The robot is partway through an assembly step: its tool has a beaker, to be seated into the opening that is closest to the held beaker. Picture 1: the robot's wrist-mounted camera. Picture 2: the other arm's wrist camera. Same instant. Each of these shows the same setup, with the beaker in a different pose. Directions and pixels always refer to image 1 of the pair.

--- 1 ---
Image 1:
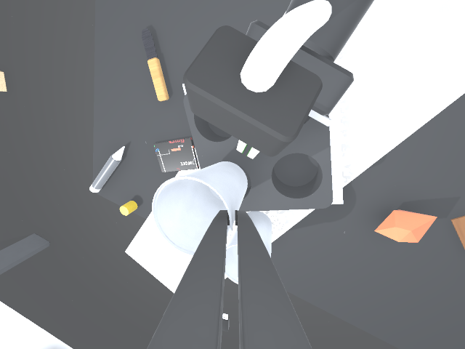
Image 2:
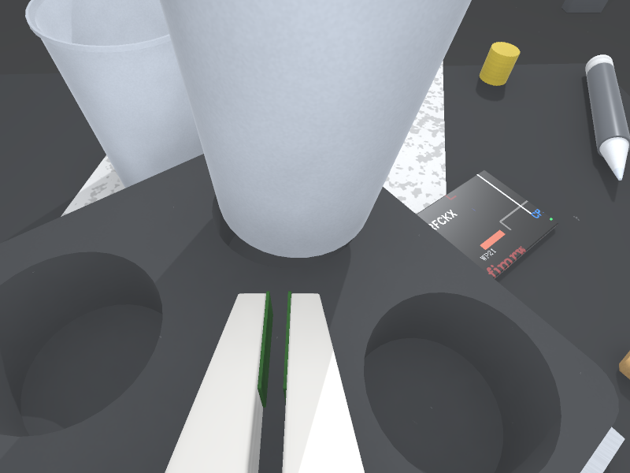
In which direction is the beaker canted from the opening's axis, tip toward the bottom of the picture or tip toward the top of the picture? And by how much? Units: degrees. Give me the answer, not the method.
down, 4 degrees
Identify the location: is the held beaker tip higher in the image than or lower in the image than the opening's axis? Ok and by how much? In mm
higher, 6.3 mm
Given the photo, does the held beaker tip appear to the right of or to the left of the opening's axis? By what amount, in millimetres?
right, 0.1 mm
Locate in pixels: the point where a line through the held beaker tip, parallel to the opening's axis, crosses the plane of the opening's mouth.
(229, 178)

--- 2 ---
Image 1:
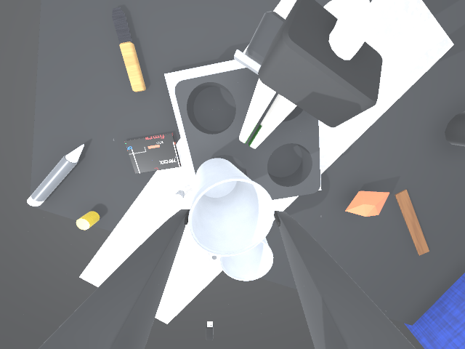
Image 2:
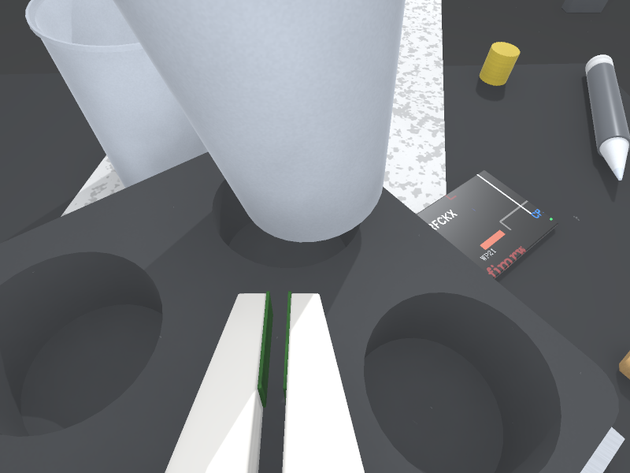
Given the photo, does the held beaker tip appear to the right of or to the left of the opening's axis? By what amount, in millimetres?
left, 9.3 mm
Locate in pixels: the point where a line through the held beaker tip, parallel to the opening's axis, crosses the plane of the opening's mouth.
(217, 176)

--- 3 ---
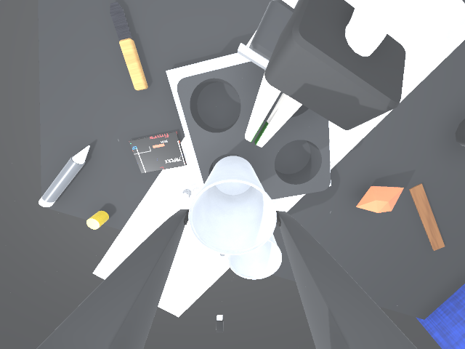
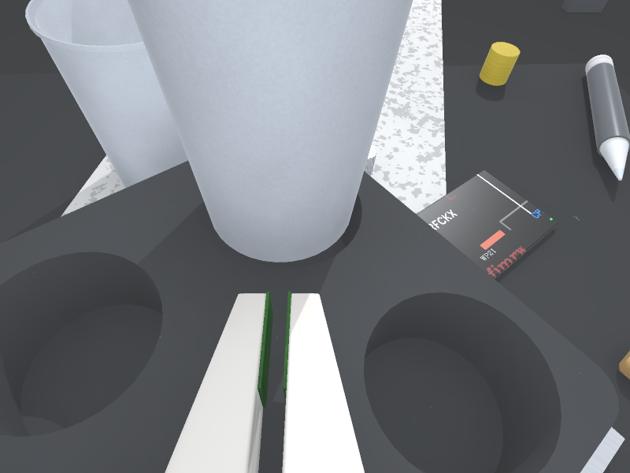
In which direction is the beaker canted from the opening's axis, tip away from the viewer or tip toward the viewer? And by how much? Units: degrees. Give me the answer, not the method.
0 degrees
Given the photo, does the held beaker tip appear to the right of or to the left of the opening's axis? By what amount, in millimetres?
right, 2.7 mm
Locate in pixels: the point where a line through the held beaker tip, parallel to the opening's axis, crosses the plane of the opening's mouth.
(233, 175)

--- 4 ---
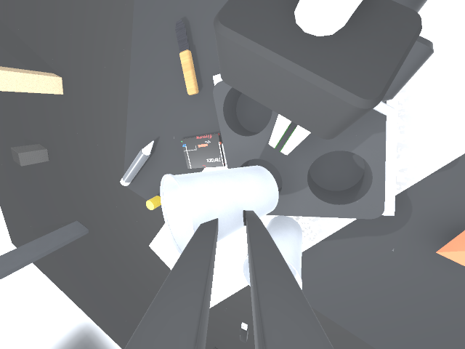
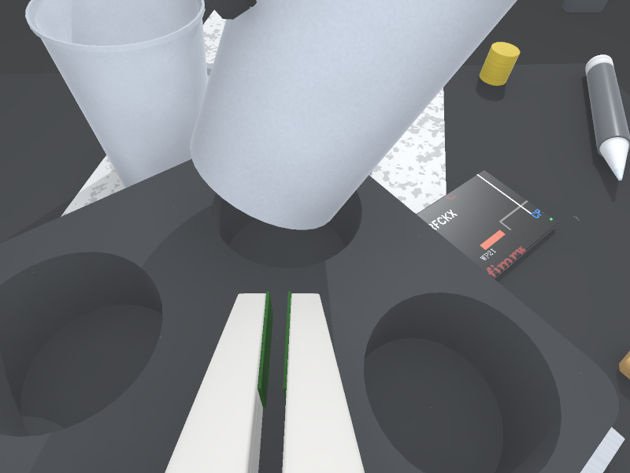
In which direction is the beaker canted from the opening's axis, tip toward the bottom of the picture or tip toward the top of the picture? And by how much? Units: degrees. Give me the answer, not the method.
down, 1 degree
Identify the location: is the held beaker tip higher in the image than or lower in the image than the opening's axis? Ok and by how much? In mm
lower, 0.2 mm
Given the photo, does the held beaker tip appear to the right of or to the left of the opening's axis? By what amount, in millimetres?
right, 7.5 mm
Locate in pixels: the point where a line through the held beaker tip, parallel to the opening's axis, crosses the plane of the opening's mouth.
(264, 183)

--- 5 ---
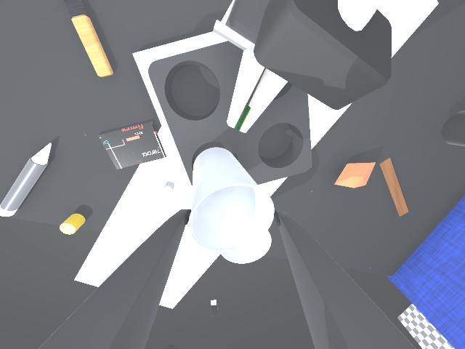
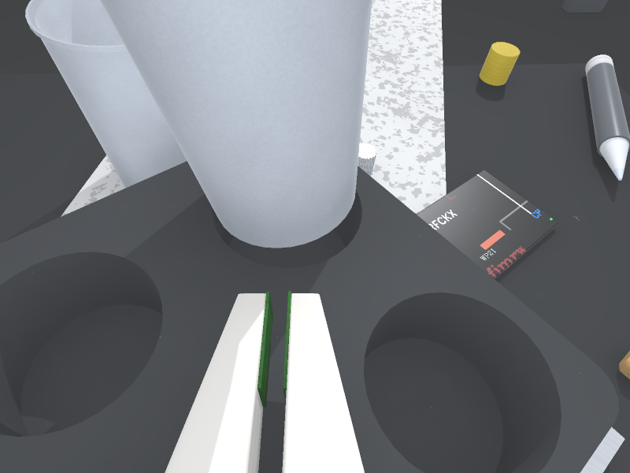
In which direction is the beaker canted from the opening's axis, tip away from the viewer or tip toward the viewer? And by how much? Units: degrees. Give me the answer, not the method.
toward, 4 degrees
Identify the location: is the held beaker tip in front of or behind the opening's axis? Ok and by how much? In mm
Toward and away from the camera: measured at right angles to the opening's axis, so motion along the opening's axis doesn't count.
behind, 2.9 mm
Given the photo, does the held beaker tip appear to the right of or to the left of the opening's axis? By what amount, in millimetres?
right, 0.1 mm
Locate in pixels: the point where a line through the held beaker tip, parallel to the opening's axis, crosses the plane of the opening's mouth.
(215, 166)

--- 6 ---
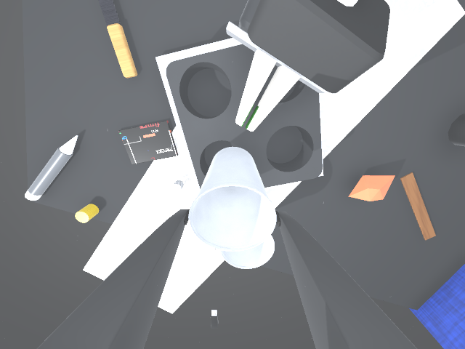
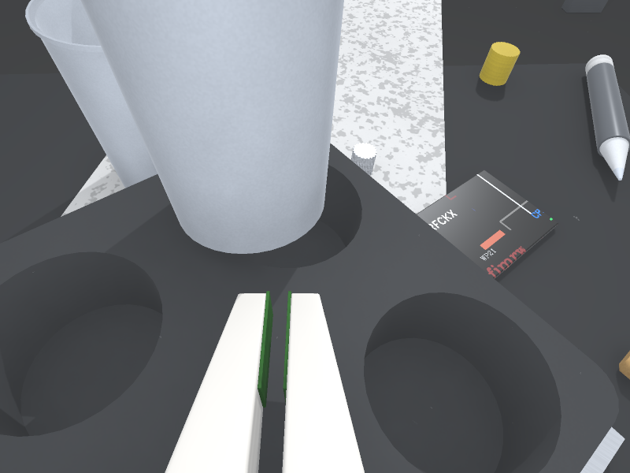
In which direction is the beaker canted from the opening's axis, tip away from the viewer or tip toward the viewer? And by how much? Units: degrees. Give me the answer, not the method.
toward, 9 degrees
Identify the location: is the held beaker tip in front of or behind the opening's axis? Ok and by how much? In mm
behind, 1.7 mm
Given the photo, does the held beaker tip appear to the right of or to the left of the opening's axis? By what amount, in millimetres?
right, 13.4 mm
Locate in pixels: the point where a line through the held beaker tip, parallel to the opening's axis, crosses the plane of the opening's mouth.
(233, 165)
